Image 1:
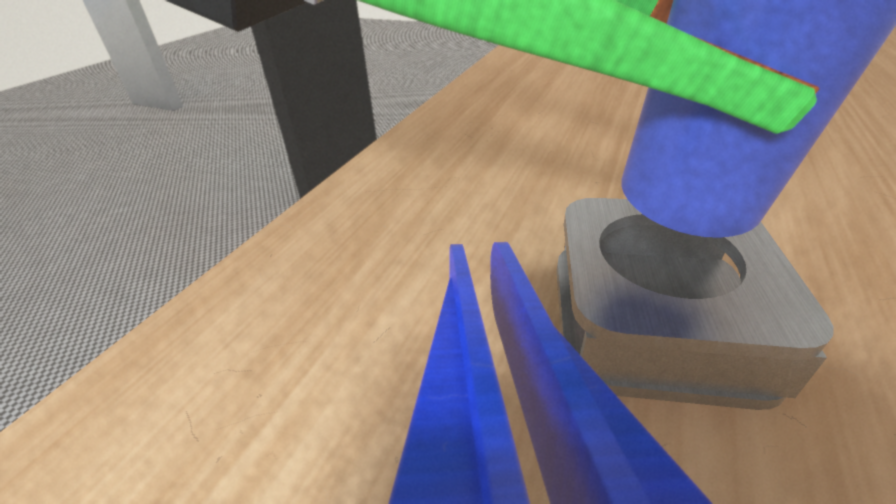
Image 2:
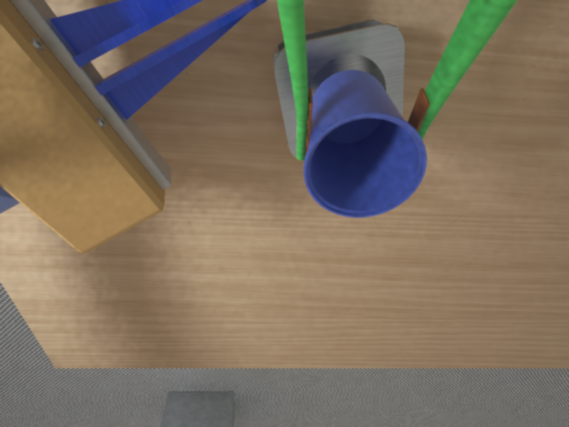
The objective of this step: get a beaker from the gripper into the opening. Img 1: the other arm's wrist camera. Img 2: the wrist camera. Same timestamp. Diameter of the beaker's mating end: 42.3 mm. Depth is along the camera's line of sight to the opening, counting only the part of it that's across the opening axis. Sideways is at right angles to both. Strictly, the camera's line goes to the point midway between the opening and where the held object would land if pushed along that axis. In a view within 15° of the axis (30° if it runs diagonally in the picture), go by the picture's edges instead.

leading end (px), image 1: x=689, y=192
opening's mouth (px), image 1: x=669, y=251
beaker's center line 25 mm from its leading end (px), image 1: x=723, y=120
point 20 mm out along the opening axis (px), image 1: x=685, y=205
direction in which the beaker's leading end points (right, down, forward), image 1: [0.01, 0.71, 0.71]
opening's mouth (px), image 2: x=346, y=97
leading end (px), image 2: x=347, y=109
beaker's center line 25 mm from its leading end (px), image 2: x=352, y=128
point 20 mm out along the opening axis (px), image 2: x=353, y=107
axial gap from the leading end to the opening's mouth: 27.9 mm
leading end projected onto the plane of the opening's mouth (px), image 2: x=338, y=95
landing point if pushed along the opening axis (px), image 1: x=666, y=259

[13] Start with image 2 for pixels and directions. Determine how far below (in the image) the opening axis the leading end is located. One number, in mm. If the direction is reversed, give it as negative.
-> -1.2

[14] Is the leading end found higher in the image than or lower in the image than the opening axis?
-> higher

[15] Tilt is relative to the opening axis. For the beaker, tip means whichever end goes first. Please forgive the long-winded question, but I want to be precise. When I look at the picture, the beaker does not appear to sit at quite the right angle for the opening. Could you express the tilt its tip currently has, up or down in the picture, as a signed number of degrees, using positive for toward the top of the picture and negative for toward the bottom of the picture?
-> +3°

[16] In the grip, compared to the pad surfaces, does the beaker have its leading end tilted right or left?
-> right

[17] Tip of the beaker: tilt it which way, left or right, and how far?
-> 6° to the left

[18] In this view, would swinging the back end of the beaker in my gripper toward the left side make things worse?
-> Yes

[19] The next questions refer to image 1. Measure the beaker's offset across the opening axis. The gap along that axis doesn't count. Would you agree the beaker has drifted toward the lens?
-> Yes

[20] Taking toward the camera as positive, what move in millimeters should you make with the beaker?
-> -5.4 mm
